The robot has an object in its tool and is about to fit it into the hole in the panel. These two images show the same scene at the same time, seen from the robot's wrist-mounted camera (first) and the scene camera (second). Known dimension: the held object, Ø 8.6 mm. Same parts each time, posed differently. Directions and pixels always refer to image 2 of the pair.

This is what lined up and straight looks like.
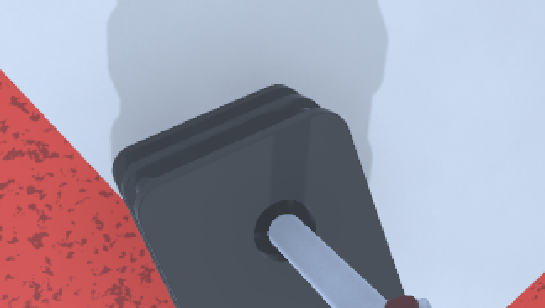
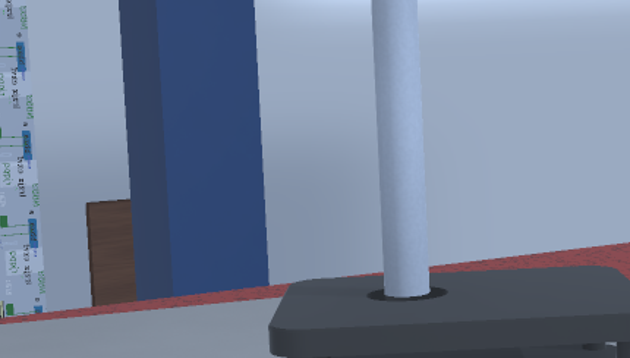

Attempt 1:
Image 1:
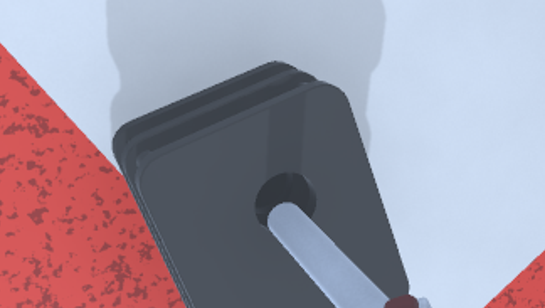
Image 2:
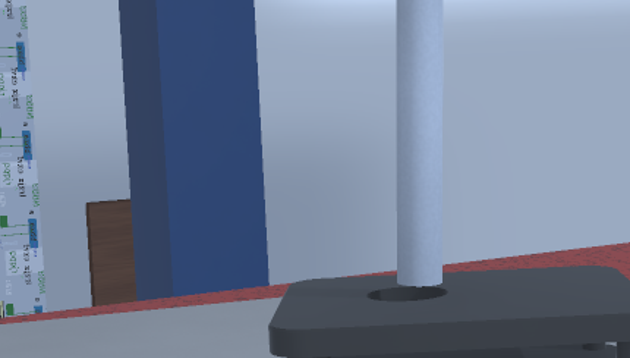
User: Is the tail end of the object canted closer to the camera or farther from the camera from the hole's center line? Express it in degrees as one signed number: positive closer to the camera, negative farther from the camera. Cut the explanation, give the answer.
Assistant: 2
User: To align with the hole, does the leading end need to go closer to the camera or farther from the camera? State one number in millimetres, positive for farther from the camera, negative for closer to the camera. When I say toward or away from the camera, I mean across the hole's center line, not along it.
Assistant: 2.2

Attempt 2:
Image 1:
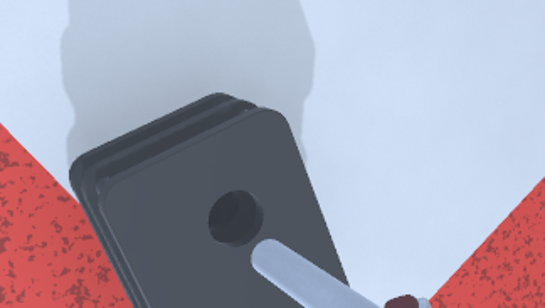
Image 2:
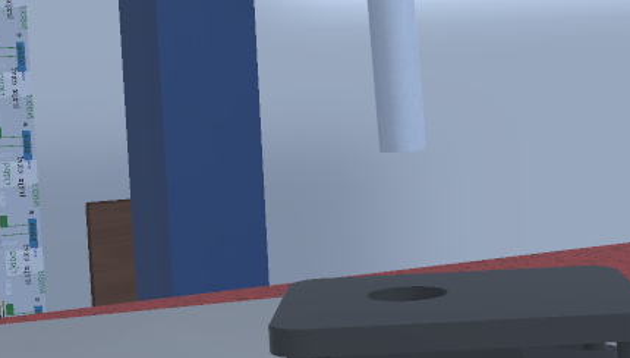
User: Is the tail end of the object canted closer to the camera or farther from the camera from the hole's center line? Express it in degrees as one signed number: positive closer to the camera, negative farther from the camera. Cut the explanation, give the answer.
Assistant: 2
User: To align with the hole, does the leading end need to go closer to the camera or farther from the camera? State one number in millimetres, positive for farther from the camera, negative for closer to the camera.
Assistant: 4.0

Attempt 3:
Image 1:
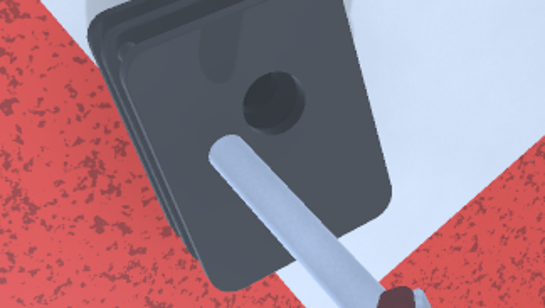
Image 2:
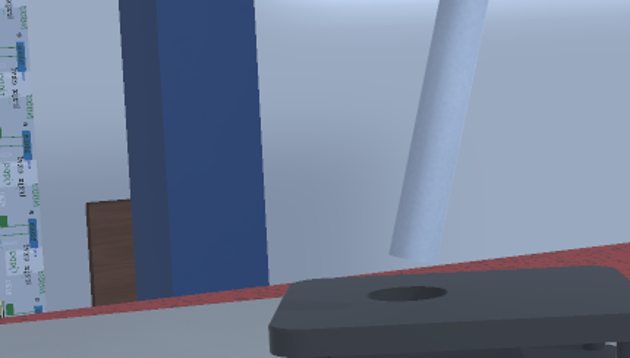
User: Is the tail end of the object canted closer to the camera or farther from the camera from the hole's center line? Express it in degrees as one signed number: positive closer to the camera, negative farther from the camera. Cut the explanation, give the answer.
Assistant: -4
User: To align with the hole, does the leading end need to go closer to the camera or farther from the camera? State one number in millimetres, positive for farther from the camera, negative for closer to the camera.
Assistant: 16.4
